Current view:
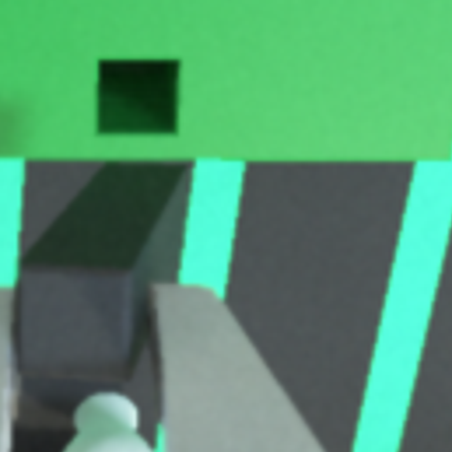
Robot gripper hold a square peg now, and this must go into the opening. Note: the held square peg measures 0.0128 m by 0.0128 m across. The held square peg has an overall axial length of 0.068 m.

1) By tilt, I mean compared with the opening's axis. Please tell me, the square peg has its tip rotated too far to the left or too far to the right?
Too far to the right.
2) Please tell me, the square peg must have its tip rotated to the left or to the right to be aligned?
To the left.
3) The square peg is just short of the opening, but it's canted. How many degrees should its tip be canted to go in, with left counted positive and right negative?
+8°
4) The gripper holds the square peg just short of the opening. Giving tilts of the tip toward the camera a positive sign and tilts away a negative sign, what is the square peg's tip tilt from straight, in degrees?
-18°
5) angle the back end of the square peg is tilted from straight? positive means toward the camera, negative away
+18°
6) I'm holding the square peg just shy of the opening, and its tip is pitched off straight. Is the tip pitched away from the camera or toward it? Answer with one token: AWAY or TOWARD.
AWAY
